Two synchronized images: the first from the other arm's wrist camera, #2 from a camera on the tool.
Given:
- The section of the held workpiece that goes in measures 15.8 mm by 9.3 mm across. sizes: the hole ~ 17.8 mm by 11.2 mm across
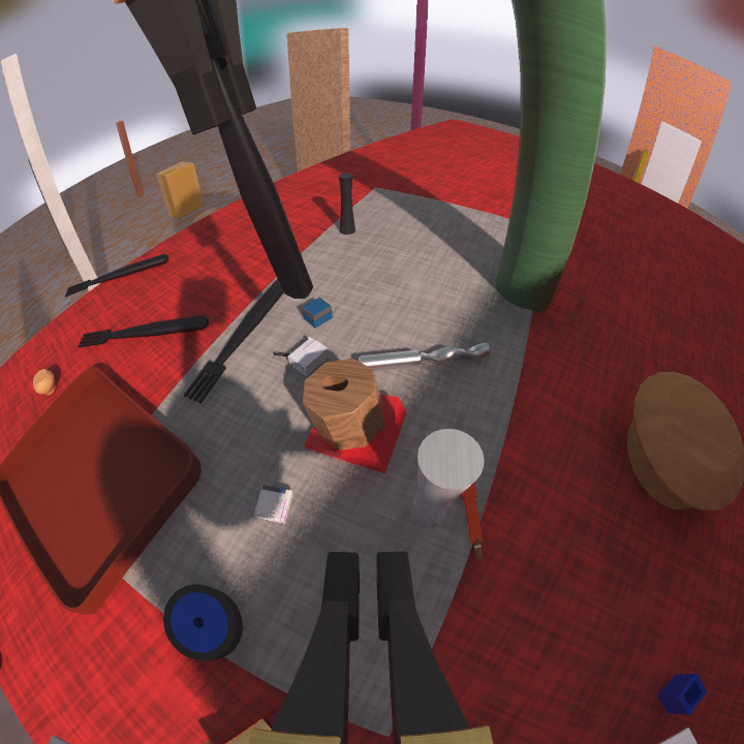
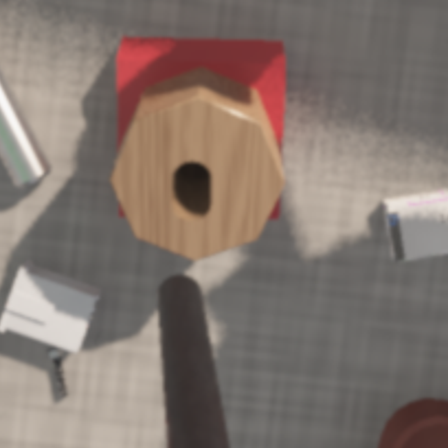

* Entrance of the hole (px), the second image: (191, 191)
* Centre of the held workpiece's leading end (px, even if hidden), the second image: (179, 301)
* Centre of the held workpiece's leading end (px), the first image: (300, 294)

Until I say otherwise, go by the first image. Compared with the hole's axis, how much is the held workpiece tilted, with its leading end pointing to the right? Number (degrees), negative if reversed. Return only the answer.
2
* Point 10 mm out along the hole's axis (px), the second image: (190, 204)

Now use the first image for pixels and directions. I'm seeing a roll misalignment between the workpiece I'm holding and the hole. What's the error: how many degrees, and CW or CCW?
4° CCW

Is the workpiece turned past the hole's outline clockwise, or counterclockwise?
counterclockwise
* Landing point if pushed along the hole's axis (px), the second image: (190, 191)
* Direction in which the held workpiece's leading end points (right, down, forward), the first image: [0.19, 0.59, 0.78]
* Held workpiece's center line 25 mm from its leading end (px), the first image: (284, 255)

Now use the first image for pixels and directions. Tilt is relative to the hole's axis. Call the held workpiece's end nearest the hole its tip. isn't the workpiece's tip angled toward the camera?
no

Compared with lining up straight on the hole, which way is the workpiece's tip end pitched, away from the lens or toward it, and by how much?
Away from the lens, 5°
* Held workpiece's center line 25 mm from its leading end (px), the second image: (186, 360)
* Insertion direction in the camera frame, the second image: [-0.02, -0.28, 0.96]
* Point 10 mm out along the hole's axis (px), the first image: (330, 372)
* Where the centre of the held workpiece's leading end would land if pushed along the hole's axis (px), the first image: (334, 382)
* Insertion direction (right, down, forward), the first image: [0.19, 0.67, 0.72]
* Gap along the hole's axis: 67.4 mm
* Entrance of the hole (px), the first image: (334, 383)
